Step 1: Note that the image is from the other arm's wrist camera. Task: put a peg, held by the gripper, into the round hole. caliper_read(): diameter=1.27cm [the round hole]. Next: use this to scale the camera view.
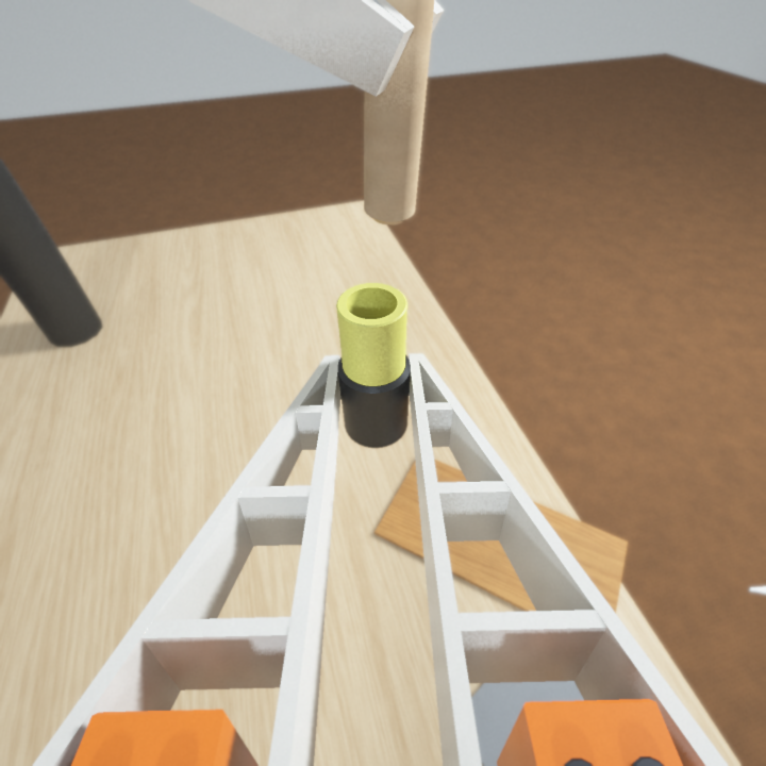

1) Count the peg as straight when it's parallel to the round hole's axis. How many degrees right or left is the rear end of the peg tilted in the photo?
3° right.
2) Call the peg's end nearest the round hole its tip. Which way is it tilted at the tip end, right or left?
left
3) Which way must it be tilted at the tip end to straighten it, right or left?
right
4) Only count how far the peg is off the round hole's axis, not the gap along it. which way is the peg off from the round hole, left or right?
right
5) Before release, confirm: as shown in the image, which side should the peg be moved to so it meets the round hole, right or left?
Left
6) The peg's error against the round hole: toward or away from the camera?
Away
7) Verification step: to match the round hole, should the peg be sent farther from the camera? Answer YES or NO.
NO
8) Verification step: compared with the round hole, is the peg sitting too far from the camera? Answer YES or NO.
YES
